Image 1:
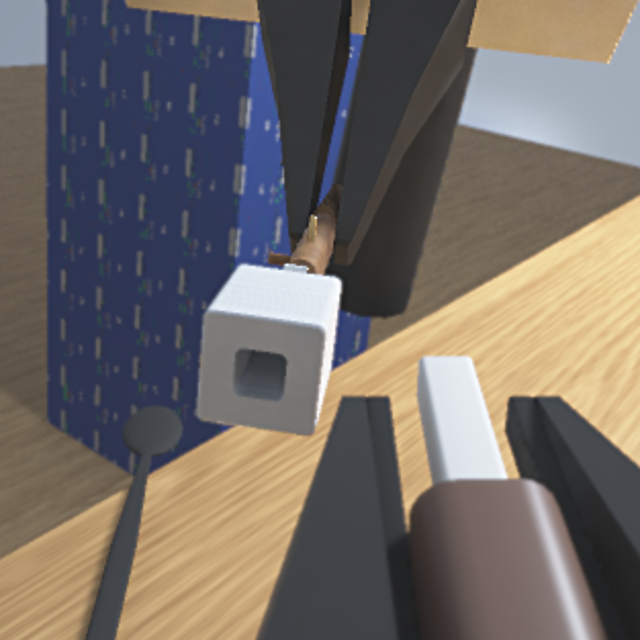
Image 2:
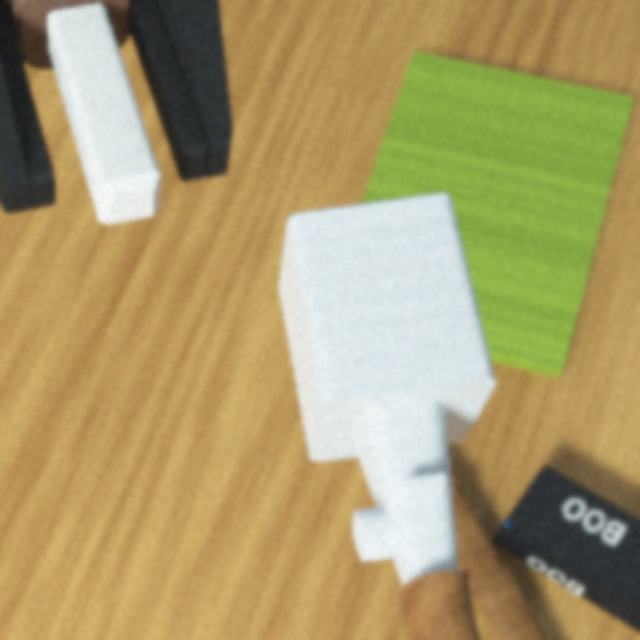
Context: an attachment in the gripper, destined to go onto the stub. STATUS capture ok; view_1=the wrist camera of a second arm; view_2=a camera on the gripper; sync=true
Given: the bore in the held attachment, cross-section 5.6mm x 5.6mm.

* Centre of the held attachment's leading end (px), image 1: (259, 375)
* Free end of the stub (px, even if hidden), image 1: (442, 374)
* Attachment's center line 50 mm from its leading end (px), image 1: (316, 247)
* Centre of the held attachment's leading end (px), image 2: (360, 243)
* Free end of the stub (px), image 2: (132, 205)
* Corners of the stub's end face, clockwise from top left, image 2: (110, 193), (154, 185), (152, 215), (110, 223)
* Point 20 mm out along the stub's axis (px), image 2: (195, 406)
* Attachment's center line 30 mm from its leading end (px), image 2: (432, 585)
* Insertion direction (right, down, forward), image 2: [-0.22, -0.86, 0.47]
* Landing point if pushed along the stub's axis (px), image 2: (339, 194)
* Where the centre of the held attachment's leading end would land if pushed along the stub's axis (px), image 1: (255, 404)
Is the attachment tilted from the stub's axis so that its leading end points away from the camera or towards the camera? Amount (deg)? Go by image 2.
Towards, 5.8 degrees
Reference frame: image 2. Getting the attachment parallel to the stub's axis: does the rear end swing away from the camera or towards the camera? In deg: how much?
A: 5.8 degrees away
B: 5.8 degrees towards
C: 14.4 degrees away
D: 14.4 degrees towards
B
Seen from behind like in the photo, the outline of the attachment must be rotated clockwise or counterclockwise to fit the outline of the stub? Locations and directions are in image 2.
clockwise
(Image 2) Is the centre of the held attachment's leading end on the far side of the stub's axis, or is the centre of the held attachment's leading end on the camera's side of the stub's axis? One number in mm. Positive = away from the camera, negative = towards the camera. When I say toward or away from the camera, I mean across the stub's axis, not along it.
9.2
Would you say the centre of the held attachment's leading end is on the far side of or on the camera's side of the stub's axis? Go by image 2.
Far side
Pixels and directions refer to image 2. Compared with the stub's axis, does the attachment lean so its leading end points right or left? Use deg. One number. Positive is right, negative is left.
8.7
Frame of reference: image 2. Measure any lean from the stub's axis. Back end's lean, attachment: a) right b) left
b
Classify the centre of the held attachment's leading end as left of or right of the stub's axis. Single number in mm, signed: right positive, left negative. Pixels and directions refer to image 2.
16.4
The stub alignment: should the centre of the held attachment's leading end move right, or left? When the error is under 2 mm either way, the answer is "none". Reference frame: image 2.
Left
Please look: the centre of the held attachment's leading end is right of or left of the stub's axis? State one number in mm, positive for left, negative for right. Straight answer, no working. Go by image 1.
18.7
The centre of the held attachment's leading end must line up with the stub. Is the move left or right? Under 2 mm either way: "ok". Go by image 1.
Right
